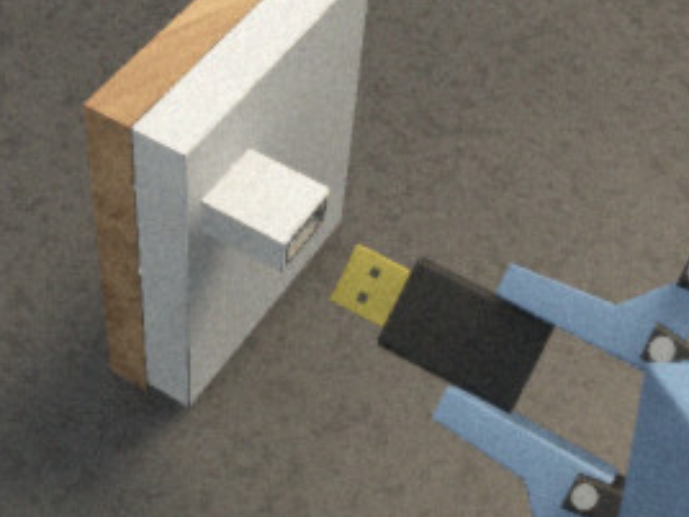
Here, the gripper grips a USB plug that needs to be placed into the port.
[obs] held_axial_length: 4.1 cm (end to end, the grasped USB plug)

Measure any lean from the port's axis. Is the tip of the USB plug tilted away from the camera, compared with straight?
No
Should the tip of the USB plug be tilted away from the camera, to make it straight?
Yes
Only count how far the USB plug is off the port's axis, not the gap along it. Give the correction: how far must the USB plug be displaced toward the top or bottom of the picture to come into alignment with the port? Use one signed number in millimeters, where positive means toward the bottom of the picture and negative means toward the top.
-4 mm
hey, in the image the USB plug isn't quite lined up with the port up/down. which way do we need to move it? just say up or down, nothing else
up
